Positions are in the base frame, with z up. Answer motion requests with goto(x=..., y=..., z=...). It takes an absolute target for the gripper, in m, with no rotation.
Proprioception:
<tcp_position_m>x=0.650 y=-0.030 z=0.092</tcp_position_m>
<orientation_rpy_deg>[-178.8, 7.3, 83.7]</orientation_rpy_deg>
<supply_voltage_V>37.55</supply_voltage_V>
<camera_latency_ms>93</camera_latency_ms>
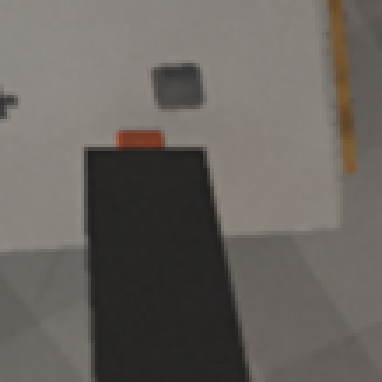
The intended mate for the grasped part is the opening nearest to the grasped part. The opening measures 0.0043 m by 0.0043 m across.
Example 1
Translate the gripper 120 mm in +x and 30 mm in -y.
goto(x=0.770, y=-0.060, z=0.092)
